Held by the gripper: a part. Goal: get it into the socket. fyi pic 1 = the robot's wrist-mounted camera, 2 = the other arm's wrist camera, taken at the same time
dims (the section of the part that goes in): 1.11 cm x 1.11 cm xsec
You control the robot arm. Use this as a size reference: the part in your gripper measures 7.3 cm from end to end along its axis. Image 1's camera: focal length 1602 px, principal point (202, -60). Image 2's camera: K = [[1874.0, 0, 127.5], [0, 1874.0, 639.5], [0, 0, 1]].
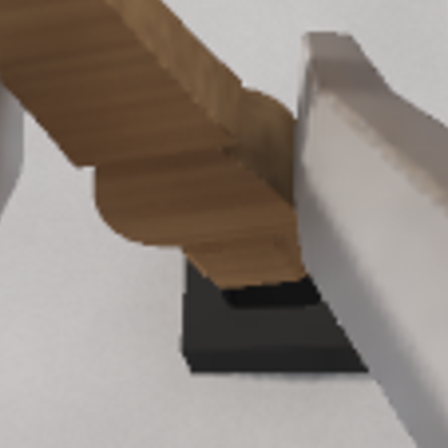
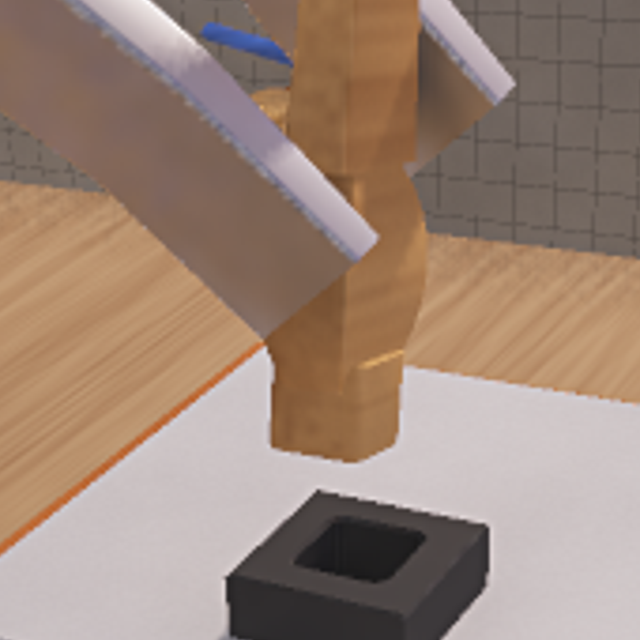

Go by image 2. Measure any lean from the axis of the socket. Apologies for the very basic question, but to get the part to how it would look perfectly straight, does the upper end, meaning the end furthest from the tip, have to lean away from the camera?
No
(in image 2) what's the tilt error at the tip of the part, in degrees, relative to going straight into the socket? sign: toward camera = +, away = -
+12°
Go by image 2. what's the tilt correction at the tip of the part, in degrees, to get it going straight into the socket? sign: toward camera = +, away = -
-12°
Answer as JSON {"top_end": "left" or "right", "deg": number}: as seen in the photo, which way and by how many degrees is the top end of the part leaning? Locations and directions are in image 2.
{"top_end": "right", "deg": 5}
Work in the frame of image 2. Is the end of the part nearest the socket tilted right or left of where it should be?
left
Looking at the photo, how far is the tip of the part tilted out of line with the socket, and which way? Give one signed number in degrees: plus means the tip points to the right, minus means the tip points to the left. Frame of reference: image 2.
-5°
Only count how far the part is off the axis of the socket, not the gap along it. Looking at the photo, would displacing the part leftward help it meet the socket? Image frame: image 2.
No
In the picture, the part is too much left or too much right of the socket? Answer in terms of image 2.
Too much left
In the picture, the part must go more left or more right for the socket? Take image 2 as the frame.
More right
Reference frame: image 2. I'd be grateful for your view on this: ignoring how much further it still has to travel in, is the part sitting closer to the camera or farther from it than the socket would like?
farther
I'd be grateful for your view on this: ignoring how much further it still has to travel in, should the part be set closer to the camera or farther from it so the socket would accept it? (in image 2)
closer
